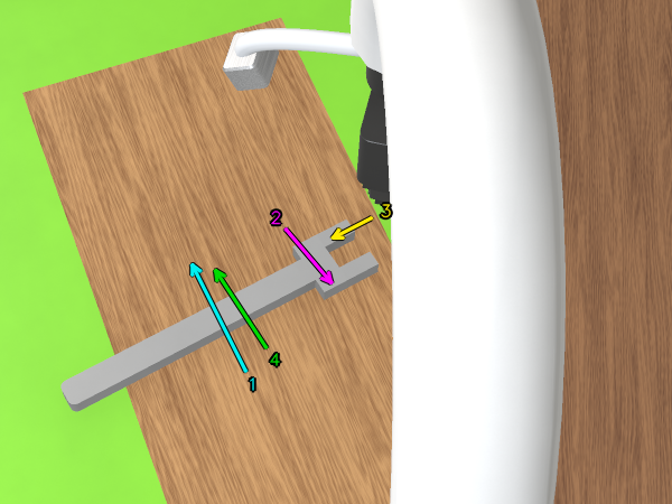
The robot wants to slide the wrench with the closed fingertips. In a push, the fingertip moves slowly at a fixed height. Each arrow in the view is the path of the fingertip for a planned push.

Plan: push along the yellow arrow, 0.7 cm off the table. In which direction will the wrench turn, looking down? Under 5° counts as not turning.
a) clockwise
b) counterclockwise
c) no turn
c
